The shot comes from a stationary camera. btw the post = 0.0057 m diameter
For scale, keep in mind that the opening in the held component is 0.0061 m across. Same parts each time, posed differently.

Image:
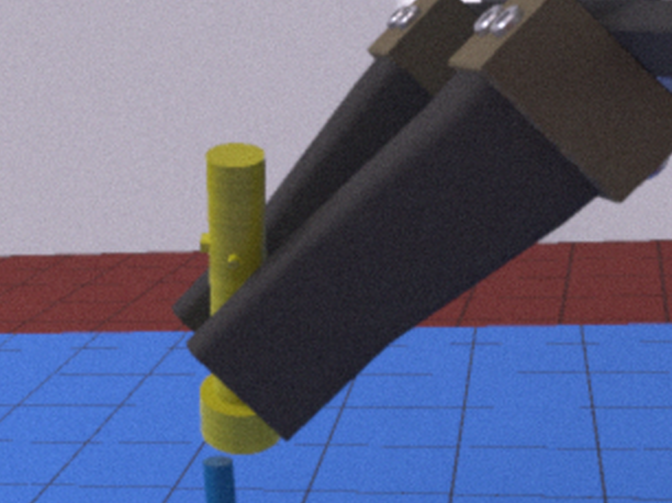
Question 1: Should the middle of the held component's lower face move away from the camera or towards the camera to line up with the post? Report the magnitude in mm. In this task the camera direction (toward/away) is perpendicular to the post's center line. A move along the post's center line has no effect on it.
2 mm towards
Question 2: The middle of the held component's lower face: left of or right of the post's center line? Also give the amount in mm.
5 mm right
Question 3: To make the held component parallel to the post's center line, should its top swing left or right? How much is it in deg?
2.4° left

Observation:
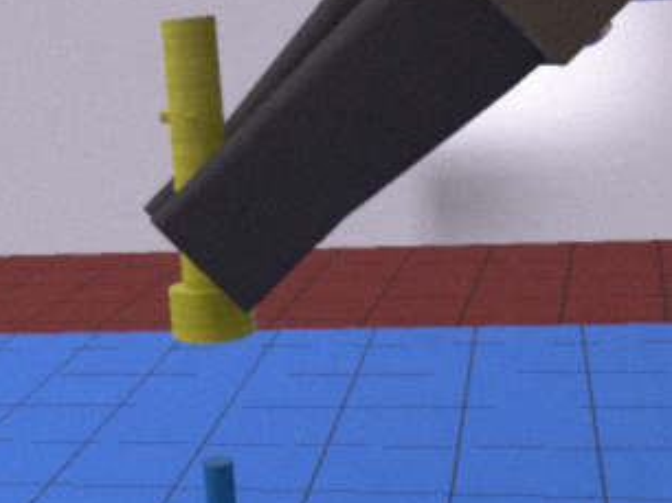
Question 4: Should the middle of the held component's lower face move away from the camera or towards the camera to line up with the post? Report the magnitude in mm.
0 mm
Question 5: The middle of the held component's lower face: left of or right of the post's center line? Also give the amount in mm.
1 mm right
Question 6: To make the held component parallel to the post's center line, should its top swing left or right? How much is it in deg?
0.0°

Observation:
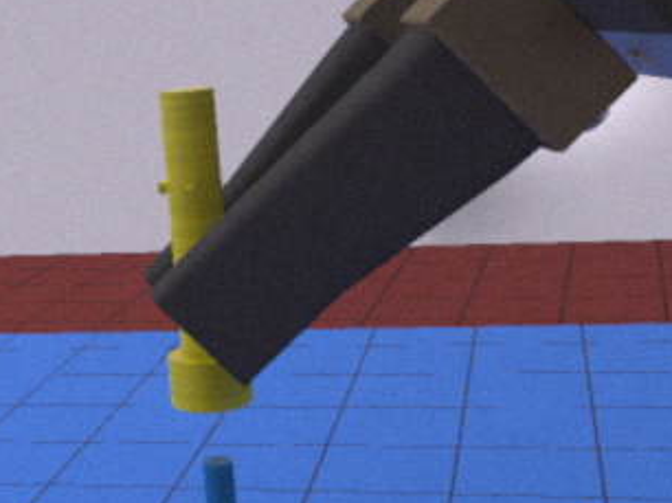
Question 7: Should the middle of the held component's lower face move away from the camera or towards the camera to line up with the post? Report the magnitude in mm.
0 mm
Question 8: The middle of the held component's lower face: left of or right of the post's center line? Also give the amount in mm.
0 mm
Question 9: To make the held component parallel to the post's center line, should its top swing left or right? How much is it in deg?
0.0°

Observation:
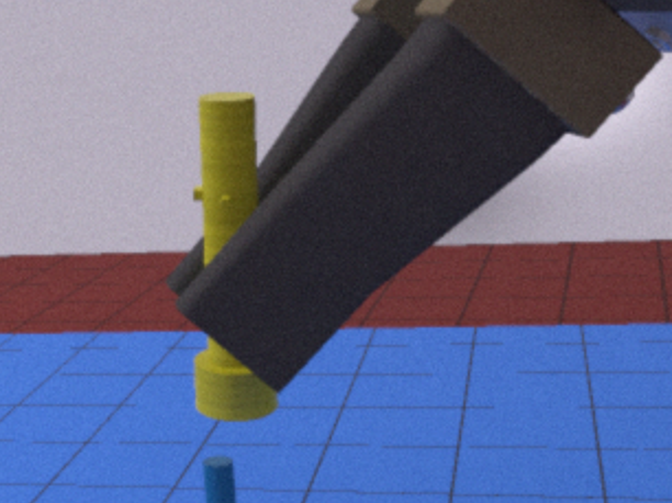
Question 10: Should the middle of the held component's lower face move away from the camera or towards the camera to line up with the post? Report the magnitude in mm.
0 mm
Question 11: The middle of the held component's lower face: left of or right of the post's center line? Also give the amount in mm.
4 mm right
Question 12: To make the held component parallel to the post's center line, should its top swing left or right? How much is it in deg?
2.5° left

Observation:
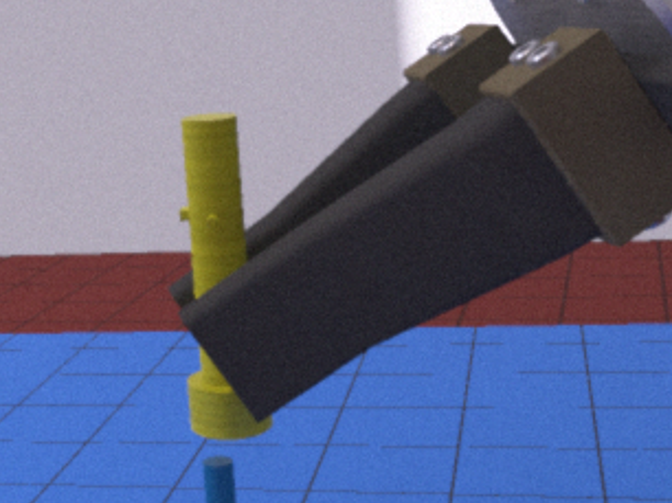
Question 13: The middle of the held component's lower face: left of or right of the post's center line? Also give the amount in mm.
3 mm right
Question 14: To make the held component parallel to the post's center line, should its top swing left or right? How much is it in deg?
0.4° left

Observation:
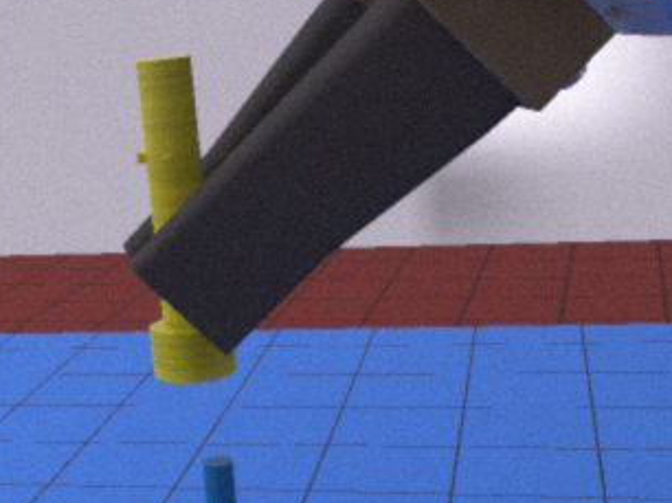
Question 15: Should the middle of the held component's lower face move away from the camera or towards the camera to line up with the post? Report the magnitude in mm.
1 mm away
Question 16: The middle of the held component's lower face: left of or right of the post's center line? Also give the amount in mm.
3 mm left
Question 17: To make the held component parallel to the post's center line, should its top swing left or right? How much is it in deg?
1.0° right
